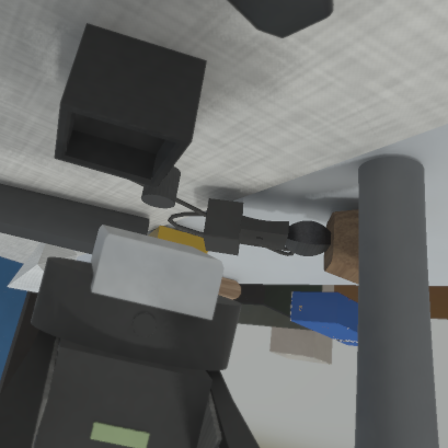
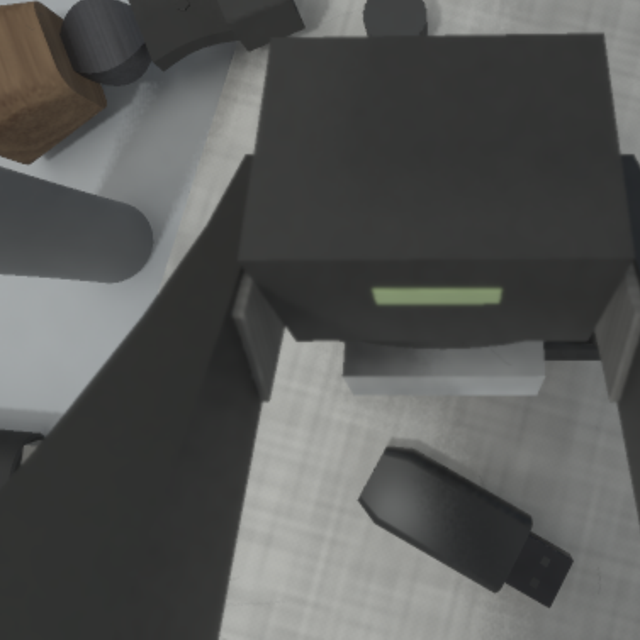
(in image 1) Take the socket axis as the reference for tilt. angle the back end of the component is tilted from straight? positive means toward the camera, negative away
-20°

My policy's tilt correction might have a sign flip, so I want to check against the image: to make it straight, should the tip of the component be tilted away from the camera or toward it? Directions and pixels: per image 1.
The tip should be tilted away from the camera.

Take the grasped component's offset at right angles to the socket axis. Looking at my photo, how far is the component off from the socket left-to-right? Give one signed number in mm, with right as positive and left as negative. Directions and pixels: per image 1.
+16.9 mm

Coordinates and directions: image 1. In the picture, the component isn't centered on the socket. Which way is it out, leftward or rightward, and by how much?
Rightward, 16.9 mm

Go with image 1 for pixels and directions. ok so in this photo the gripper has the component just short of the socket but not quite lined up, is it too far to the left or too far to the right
too far to the right

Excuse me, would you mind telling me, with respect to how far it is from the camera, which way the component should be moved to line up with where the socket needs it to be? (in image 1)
Farther from the camera

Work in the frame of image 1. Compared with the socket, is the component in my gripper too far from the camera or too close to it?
It's too close to the camera.
